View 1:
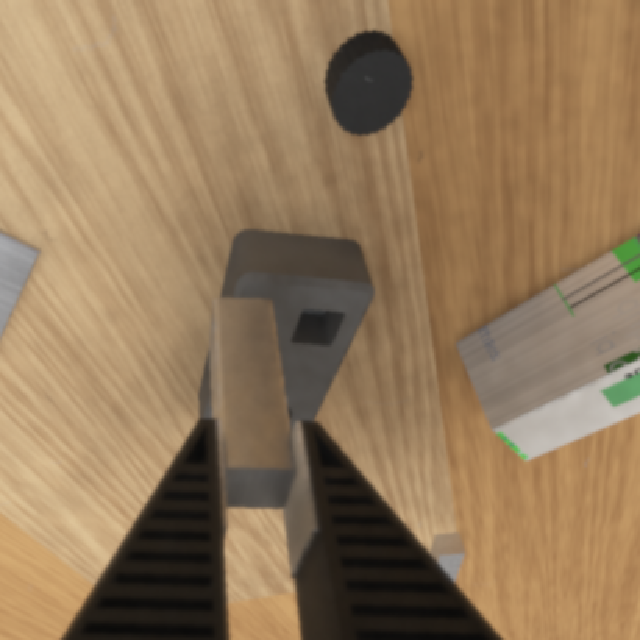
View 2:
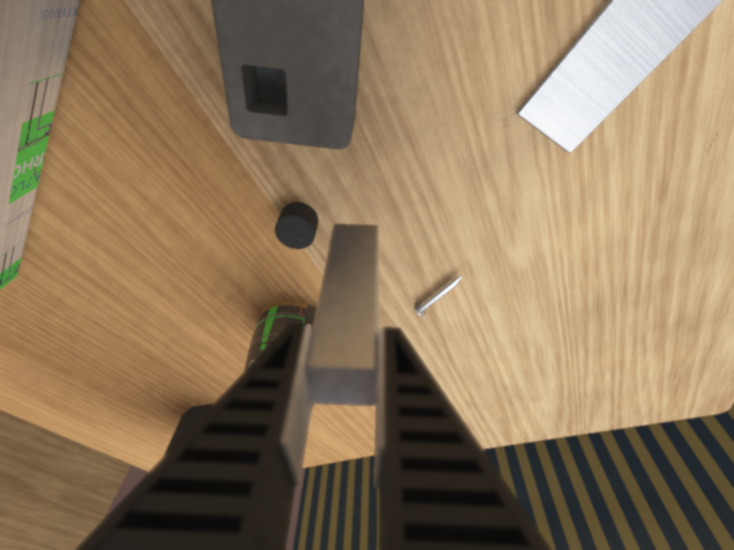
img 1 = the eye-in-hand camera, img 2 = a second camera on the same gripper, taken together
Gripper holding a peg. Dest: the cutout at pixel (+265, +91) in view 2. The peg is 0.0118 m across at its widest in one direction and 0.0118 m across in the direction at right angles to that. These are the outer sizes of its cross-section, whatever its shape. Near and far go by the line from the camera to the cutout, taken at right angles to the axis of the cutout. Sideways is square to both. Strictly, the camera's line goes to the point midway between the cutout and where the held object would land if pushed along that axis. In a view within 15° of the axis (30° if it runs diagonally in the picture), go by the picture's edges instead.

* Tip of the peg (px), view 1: (239, 321)
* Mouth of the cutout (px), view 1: (317, 328)
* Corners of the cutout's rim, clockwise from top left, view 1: (302, 308), (346, 312), (331, 346), (290, 342)
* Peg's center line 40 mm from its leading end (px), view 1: (253, 480)
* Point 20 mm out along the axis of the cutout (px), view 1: (328, 379)
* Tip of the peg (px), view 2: (355, 243)
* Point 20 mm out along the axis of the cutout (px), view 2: (243, 112)
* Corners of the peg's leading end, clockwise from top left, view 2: (332, 223), (379, 225), (377, 261), (334, 260)
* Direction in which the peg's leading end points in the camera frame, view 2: [0.03, -0.65, 0.76]
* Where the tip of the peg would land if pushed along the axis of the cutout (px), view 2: (361, 186)
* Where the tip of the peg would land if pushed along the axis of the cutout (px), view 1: (231, 233)
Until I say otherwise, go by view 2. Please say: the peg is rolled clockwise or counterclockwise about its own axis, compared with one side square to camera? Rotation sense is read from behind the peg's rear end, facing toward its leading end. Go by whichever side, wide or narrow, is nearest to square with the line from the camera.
Counterclockwise
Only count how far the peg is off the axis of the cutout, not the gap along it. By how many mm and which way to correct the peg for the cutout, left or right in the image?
36.3 mm left
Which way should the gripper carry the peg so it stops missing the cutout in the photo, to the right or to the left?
It should carry it to the left.
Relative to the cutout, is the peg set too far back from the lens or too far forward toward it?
Too far back from the lens, 14.0 mm.
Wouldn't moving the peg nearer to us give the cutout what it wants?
Yes
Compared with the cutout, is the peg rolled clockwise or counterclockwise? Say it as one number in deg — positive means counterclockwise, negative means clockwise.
5
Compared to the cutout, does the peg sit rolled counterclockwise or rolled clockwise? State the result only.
Counterclockwise
